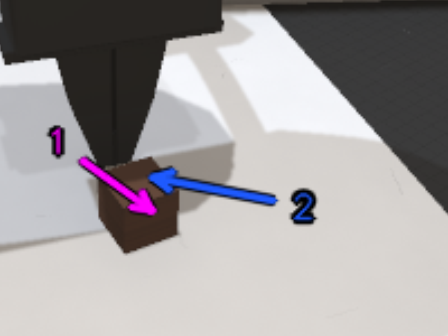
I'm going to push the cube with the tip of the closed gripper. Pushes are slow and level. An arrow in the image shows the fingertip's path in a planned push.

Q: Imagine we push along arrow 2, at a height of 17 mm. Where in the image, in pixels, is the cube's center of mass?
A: (137, 204)

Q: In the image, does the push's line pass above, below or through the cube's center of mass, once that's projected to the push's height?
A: Above it

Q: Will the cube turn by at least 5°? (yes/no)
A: yes
